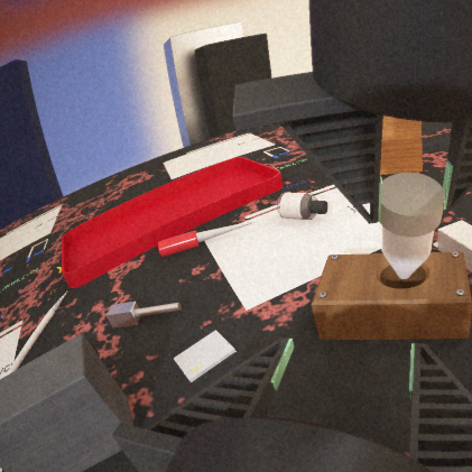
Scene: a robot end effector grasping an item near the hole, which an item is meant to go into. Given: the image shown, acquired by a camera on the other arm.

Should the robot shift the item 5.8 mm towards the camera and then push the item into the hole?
No. That move goes the wrong way. Swing the item's top 5° left and 17° away from the camera, pivoting on its leading end. Move the item 5.8 mm away from the camera. Then push it straight in.

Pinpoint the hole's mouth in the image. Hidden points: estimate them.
(402, 272)

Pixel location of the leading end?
(403, 274)

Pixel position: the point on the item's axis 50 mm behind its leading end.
(410, 203)

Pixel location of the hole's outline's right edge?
(426, 270)

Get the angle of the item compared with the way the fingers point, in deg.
0°

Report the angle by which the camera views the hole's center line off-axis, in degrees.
55°

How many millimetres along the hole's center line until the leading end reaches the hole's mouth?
2.3 mm

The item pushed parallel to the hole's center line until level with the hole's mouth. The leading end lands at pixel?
(404, 278)
